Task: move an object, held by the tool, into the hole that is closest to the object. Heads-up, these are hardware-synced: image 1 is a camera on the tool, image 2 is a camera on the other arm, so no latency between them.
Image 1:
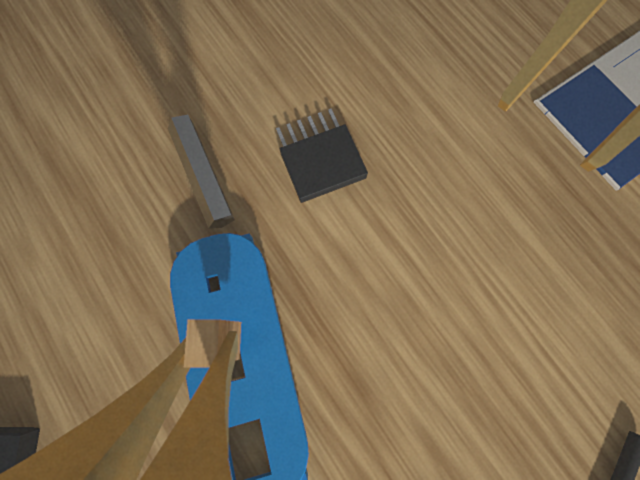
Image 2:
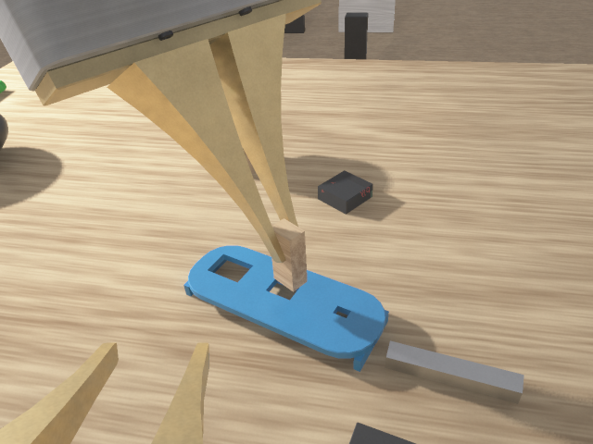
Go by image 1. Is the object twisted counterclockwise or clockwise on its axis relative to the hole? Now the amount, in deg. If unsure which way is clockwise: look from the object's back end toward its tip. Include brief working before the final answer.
Across its tip, its midline runs from (226, 359) to (228, 322)
Matched to the hole, that would run from (231, 358) to (224, 322)
So it's rolled about 15° clockwise
=> 15° clockwise

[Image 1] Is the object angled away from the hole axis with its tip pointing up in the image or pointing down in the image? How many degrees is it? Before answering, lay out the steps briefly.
Tip at (227, 340)
20 mm back along its center line: (210, 342)
If it were straight, that would be at (210, 342)
The difference has a component of 0.0 px down in the image
At about 3.63 px/mm, that's 0.0 / 3.63 = 0.0 mm
Its back end leans asin(0.0 / 20) = 0° that way
=> 0°

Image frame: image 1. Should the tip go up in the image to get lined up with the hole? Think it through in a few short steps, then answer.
Tip at (227, 340), hole at (229, 363)
Gap along the axis ≈ 13.0 mm
Pushed straight in, it lands at (236, 339)
Its miss has a component of 23.7 px up in the image
Scale that way ≈ 2.82 px/mm
Offset = 23.7 / 2.82 = 8.4 mm
=> no

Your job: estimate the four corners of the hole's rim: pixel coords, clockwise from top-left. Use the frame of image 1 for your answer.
(213, 348), (238, 341), (245, 377), (220, 385)

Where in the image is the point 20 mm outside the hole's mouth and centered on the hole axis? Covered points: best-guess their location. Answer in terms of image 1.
(214, 368)

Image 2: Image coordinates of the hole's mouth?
(282, 288)

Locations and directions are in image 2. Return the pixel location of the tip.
(290, 279)

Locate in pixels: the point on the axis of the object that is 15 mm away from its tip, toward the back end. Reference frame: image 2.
(288, 254)

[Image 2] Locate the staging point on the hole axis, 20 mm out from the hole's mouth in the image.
(279, 256)

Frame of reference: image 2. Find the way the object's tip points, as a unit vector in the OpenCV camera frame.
[0.05, 0.79, 0.62]

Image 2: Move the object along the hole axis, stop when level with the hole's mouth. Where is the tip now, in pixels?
(292, 300)

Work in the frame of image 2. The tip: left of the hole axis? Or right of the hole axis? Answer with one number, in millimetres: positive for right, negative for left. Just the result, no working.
3.8
